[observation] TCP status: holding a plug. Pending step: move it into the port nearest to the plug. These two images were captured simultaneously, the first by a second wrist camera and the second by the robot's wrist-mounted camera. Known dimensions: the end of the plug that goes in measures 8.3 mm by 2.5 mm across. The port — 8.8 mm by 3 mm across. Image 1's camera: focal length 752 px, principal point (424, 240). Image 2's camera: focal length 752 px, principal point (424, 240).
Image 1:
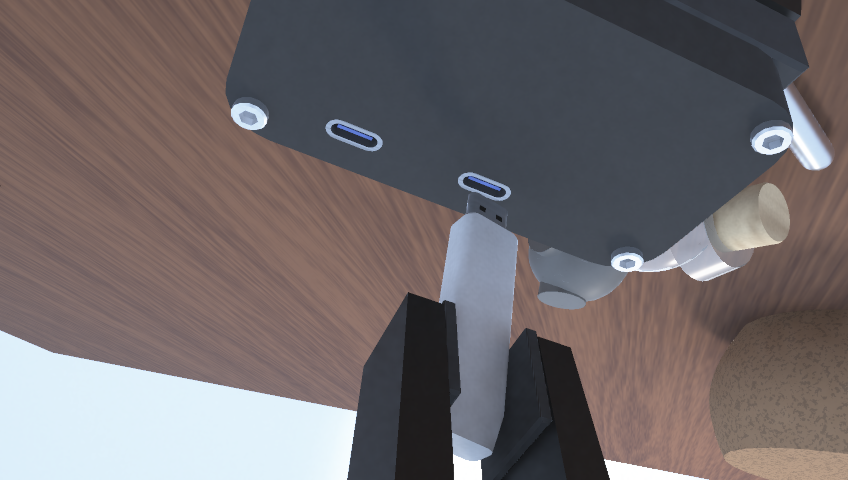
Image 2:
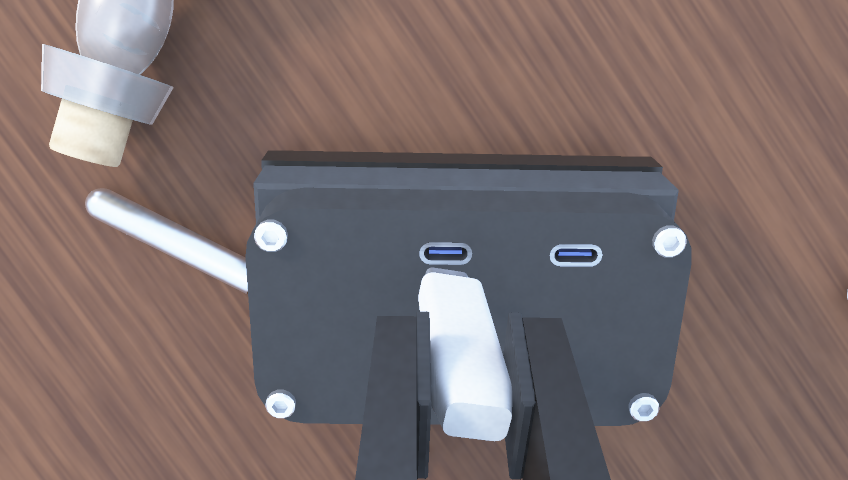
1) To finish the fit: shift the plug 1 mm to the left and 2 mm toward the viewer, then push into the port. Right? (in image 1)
Not yet. That move goes the wrong way. Swing the plug's rear end 2° to the right, pivoting on its tip. Roll it 10° anticlockwise, as seen from its rear end. Move the plug 1 mm to the left and 2 mm away from the viewer. Then push it straight in.
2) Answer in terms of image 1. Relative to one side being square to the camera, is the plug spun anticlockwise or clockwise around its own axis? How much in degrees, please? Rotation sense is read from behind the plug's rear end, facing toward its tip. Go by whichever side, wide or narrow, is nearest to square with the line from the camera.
33° clockwise
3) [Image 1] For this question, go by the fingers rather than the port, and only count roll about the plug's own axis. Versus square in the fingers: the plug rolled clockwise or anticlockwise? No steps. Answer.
clockwise
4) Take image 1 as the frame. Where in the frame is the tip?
(488, 203)
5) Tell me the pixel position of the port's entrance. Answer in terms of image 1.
(484, 186)
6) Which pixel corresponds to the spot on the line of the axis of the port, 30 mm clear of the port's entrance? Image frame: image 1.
(474, 322)
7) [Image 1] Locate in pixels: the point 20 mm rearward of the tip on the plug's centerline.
(477, 292)
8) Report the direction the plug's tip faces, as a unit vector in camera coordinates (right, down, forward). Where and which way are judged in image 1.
[0.14, -0.76, 0.64]
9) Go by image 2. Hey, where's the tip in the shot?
(446, 275)
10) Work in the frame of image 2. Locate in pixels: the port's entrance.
(445, 253)
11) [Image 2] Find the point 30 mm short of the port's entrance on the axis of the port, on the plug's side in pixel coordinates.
(453, 325)
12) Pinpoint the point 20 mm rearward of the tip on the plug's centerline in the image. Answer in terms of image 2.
(457, 325)
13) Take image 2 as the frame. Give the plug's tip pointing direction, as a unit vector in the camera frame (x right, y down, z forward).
[-0.06, -0.38, 0.92]
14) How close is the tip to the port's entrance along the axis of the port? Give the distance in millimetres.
6 mm
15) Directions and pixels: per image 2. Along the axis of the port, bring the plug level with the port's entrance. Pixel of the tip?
(445, 263)
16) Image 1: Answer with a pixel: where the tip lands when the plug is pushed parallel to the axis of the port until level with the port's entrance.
(489, 180)
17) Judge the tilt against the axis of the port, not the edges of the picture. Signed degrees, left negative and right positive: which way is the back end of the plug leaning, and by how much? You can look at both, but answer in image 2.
+2°
